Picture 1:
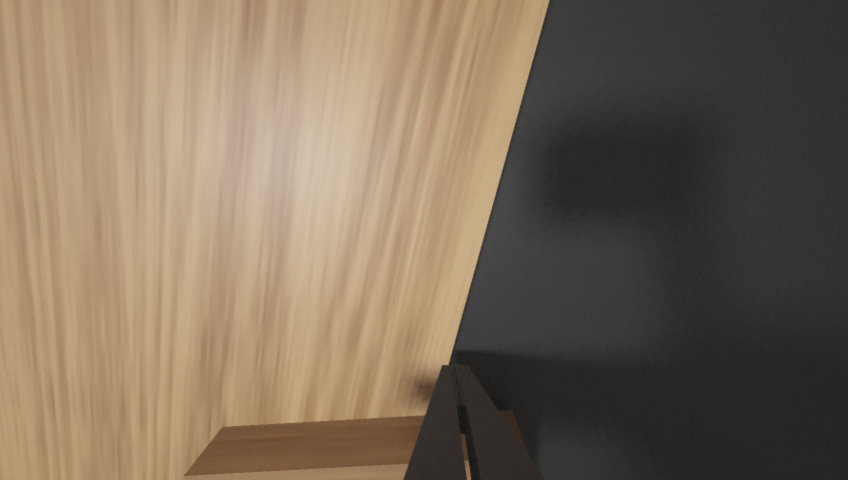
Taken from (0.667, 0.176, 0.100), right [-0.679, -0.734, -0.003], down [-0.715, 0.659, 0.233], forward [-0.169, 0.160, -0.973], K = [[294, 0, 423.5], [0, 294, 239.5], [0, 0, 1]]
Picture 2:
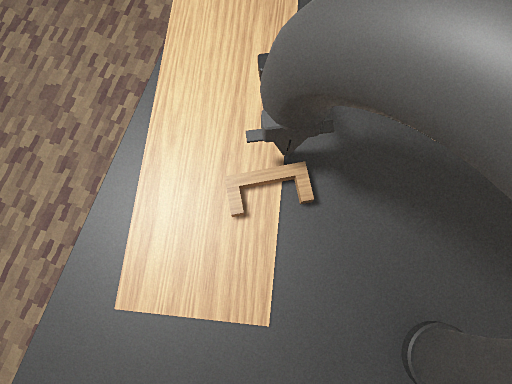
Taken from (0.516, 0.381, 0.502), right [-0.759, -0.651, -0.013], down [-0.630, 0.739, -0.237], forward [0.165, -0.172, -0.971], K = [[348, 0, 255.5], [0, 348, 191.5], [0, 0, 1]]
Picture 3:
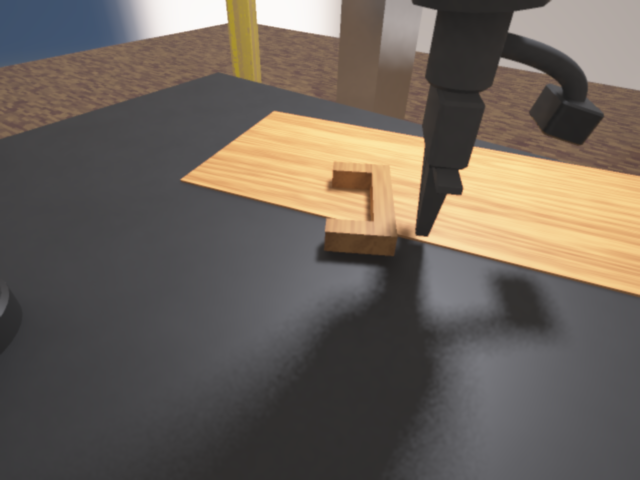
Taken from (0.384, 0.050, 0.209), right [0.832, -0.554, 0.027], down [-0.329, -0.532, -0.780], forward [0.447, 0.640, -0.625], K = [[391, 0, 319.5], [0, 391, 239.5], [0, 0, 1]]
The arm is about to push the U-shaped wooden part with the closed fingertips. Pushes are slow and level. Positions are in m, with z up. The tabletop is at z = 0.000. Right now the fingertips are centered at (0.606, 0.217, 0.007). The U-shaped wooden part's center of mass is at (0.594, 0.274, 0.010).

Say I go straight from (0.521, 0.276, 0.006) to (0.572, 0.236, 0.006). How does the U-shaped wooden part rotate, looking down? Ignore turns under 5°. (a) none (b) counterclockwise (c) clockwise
b
